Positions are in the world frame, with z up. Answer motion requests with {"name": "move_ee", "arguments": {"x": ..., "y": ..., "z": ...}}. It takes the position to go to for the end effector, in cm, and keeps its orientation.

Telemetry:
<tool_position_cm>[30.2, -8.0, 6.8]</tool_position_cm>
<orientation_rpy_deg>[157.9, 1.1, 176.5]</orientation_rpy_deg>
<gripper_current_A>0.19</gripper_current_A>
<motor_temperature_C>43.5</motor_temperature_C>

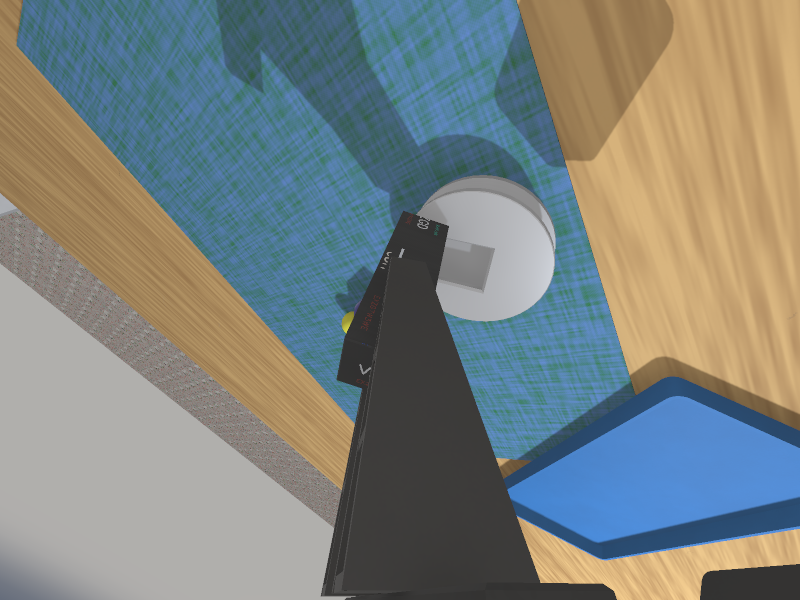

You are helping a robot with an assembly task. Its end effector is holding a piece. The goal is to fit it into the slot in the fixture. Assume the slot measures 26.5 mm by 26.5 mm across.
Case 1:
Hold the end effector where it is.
{"name": "move_ee", "arguments": {"x": 30.2, "y": -8.0, "z": 6.8}}

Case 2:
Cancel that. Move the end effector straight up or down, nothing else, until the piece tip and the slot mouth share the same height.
{"name": "move_ee", "arguments": {"x": 30.2, "y": -8.0, "z": 6.4}}
